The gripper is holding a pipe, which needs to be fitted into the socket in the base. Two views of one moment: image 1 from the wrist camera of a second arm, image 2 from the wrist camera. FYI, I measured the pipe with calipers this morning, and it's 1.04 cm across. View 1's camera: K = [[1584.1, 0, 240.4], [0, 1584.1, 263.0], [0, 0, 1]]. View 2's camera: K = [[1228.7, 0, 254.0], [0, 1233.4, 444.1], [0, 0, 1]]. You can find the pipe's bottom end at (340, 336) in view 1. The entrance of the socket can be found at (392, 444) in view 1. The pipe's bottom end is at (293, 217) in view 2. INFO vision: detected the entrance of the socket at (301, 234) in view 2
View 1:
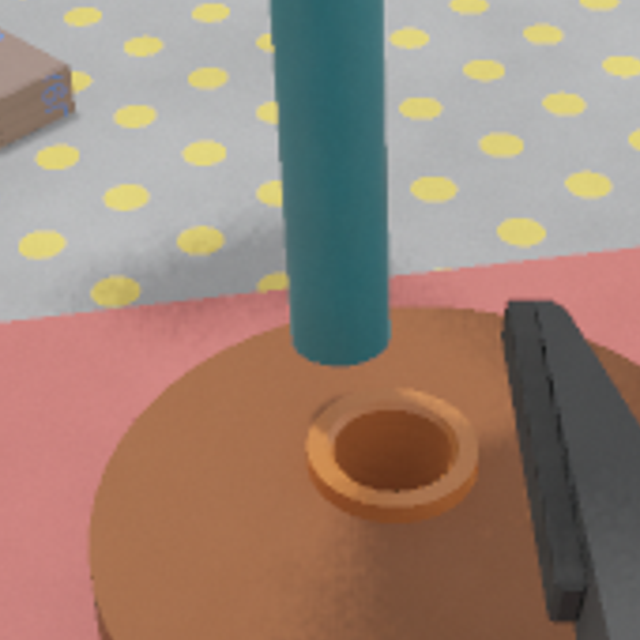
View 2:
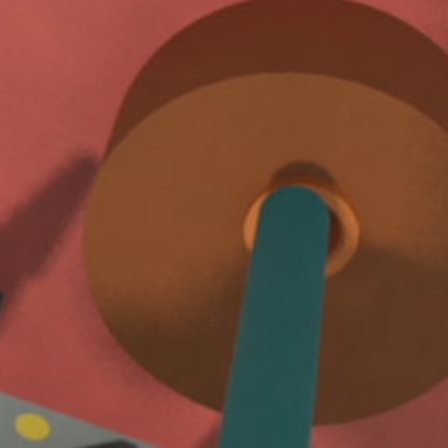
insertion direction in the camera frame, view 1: [0.04, 0.80, 0.60]
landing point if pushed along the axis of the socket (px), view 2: (297, 184)
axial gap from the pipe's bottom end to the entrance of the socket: 8.9 mm
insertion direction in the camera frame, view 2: [0.09, -0.69, 0.72]
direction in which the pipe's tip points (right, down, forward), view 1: [0.07, 0.83, 0.55]
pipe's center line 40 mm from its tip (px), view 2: (271, 384)

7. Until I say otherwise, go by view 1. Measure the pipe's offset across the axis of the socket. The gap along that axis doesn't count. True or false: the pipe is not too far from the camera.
False

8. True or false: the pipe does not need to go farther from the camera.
True
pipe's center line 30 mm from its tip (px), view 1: (329, 77)
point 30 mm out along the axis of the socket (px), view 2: (287, 358)

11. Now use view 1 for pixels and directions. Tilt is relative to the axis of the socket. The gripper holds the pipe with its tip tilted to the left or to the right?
The tip is tilted to the right.

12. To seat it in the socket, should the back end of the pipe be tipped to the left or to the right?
right
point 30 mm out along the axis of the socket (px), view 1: (399, 207)

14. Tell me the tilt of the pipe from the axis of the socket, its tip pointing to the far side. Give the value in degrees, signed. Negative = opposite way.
-3

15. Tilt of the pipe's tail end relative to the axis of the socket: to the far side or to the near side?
far side
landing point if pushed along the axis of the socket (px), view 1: (340, 399)
